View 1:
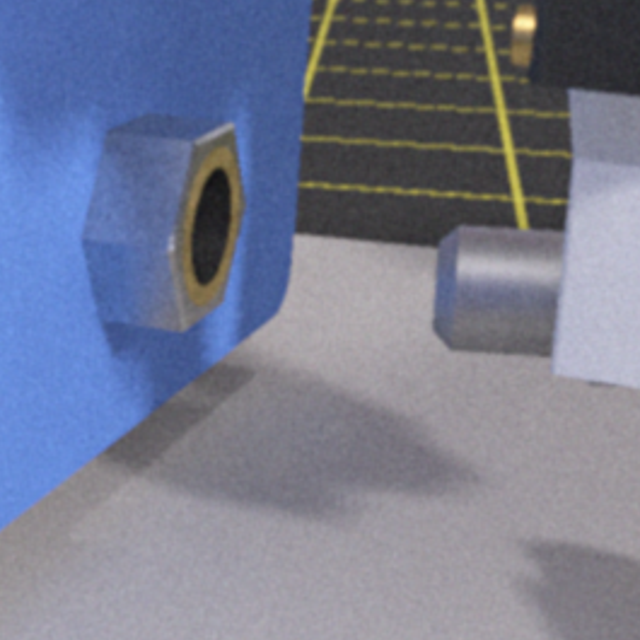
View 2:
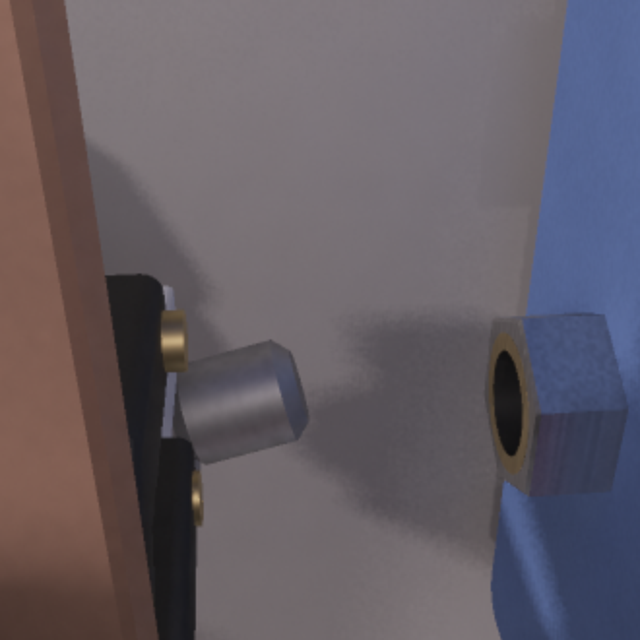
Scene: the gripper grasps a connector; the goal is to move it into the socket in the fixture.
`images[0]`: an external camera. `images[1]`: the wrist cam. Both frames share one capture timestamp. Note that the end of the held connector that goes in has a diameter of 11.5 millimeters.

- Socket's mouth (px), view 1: (211, 226)
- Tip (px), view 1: (435, 287)
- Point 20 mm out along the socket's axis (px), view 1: (413, 254)
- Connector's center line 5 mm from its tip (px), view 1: (491, 290)
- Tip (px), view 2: (299, 385)
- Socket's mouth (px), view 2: (507, 403)
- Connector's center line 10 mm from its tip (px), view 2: (212, 409)
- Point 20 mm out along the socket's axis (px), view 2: (327, 413)
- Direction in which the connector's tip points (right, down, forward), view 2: [0.96, -0.26, -0.07]
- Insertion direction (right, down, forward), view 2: [1.00, -0.05, 0.05]
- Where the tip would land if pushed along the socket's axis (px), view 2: (504, 374)
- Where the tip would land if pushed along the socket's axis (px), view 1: (201, 254)
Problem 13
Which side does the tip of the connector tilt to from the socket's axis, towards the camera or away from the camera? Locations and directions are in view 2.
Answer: Towards
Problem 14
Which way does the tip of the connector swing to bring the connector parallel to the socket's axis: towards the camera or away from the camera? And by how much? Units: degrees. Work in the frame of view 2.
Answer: 7° away
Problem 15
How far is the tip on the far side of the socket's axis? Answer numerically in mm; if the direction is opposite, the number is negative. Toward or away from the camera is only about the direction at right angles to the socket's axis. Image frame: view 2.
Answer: +0.4
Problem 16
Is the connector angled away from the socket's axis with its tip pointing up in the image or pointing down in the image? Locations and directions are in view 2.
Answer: Up
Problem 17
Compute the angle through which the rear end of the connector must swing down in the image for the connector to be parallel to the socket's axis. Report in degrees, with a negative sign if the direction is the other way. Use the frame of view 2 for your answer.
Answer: -12
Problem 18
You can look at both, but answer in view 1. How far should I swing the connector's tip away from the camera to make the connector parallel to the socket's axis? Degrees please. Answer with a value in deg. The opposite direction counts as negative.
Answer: +13
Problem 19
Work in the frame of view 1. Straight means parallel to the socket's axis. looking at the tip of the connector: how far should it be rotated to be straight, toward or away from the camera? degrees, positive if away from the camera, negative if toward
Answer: +13°
